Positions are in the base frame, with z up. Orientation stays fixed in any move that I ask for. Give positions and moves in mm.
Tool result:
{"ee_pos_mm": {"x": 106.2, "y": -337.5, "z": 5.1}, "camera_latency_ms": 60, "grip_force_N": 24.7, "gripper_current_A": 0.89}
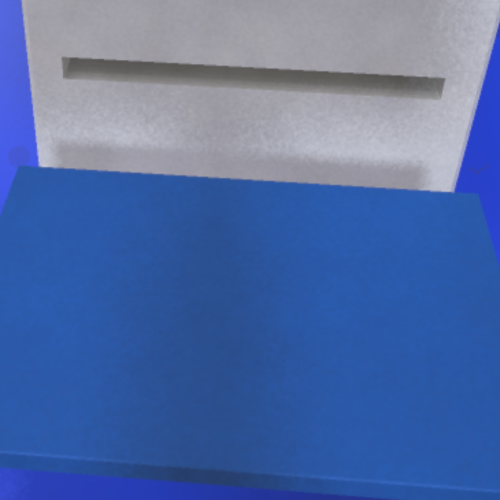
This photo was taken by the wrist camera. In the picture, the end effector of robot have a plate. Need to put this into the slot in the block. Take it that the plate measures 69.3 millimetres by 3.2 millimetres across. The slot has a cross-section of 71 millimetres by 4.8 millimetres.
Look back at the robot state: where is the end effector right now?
{"x": 106.2, "y": -337.5, "z": 5.1}
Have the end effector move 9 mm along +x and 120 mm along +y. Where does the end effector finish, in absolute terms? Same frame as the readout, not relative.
{"x": 115.2, "y": -217.5, "z": 5.1}
